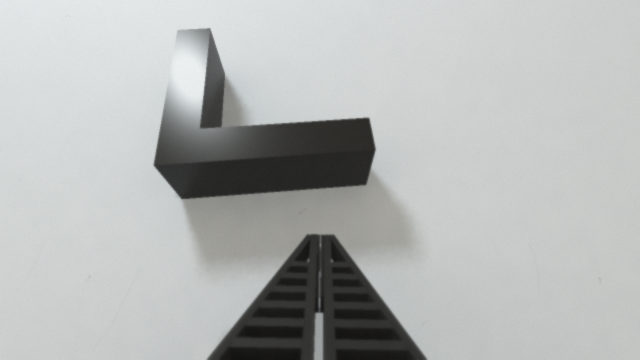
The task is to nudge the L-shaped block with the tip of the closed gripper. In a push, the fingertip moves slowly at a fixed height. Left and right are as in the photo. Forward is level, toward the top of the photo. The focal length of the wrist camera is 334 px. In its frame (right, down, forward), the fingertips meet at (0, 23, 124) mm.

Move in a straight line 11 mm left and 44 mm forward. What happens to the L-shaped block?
It slides, and turns counterclockwise by about 10° (seen from above).
